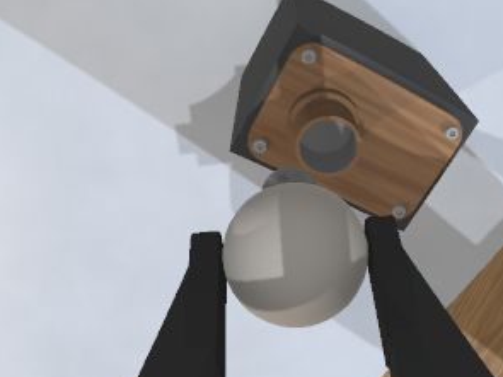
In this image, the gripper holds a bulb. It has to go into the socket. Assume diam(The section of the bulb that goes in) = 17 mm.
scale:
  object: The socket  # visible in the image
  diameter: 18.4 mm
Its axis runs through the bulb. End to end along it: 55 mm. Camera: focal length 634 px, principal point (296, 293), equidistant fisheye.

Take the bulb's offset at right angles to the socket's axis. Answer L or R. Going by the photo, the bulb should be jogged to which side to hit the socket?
R
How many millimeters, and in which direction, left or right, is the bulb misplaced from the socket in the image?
13.5 mm, left
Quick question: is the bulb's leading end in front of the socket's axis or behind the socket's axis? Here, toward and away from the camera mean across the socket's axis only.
Behind
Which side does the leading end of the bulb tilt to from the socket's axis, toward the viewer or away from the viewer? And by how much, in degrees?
Away, 3°
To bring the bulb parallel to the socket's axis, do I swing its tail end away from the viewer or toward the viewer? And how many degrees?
Away, 3°
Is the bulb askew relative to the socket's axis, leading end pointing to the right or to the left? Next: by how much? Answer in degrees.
Left, 1°
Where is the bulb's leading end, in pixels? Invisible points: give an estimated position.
(289, 192)
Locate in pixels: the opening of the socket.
(328, 147)
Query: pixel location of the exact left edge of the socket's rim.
(299, 150)
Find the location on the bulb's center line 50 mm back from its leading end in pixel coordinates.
(297, 281)
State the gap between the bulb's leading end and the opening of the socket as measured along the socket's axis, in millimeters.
18.2 mm
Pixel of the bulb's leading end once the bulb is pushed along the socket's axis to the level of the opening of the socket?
(288, 167)
